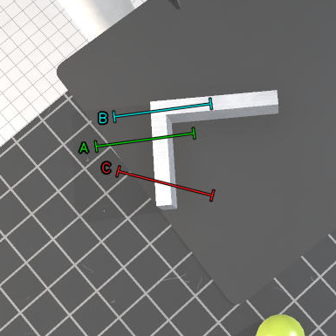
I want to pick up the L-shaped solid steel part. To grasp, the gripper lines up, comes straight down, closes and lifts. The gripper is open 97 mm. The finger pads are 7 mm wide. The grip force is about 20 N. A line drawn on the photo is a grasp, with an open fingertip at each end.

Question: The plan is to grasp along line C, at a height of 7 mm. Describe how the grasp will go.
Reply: It swings in the fingers, since they grip too far from its center of mass.
